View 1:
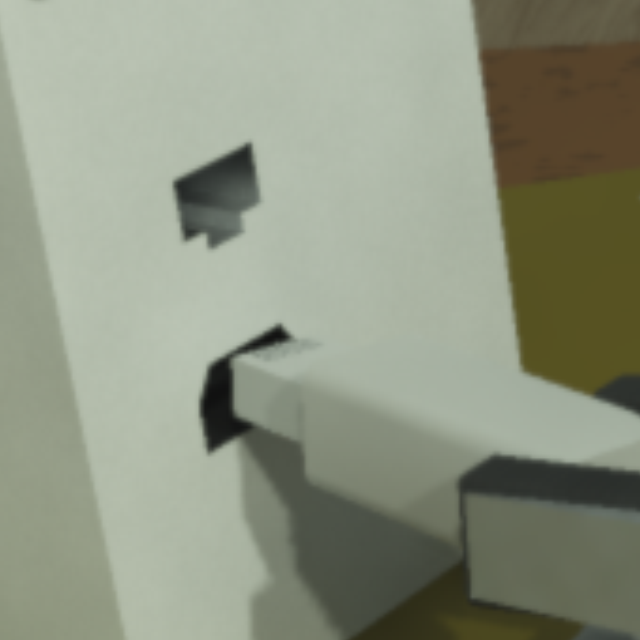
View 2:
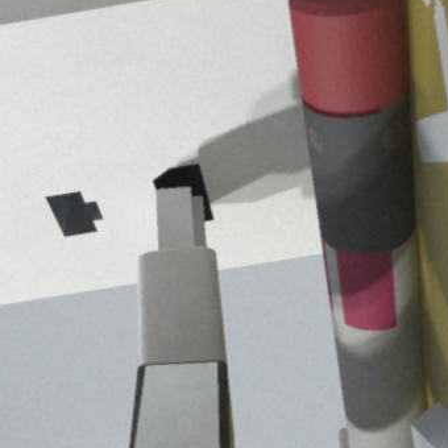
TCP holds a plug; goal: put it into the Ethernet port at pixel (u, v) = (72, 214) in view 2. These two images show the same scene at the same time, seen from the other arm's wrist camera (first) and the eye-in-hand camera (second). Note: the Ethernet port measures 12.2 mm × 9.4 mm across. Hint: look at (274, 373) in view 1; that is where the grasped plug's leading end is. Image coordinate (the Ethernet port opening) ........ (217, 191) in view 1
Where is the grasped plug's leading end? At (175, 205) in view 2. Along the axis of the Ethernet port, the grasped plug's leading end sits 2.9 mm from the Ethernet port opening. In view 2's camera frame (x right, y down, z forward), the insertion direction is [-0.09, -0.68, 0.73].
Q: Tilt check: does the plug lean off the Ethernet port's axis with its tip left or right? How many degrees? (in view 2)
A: left, 3 degrees
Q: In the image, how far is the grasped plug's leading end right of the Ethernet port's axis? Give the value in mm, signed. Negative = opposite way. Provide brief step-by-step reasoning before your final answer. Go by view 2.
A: Tip at (175, 205), Ethernet port at (72, 214)
Gap along the axis ≈ 2.9 mm
Pushed straight in, it lands at (174, 194)
Its miss has a component of 101.3 px right
Scale that way ≈ 5.05 px/mm
Offset = 101.3 / 5.05 = 20.1 mm
=> 20.1
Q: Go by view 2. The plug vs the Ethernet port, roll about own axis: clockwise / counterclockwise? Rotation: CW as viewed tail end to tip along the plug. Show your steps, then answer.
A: Across its tip, its midline runs from (152, 207) to (197, 203)
Matched to the Ethernet port, that would run from (153, 208) to (196, 201)
So it's rolled about 8° clockwise
=> clockwise
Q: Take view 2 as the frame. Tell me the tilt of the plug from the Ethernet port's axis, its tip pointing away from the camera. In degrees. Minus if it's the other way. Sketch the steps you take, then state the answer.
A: Tip at (175, 205)
30 mm back along its center line: (183, 345)
If it were straight, that would be at (175, 332)
The difference has a component of 15.8 px away from the camera
At about 3.45 px/mm, that's 15.8 / 3.45 = 4.6 mm
Its tail end leans asin(4.6 / 30) = 9° that way, so its tip points towards the camera
=> -9
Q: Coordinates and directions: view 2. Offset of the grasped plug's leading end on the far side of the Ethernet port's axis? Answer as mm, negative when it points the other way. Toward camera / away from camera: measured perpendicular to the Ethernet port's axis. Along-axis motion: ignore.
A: -7.3
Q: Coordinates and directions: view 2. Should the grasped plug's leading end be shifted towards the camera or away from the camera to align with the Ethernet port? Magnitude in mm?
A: away, 7.3 mm
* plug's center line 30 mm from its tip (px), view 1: (455, 444)
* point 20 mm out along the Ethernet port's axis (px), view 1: (358, 218)
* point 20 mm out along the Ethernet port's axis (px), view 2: (61, 293)
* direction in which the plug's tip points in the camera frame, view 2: [-0.12, -0.79, 0.61]
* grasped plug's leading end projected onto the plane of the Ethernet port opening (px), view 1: (255, 368)
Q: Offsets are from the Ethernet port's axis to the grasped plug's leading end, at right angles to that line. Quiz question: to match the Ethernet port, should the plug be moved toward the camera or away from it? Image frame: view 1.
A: Toward it
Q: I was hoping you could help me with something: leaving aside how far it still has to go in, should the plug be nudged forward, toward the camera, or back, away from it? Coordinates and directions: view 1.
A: forward
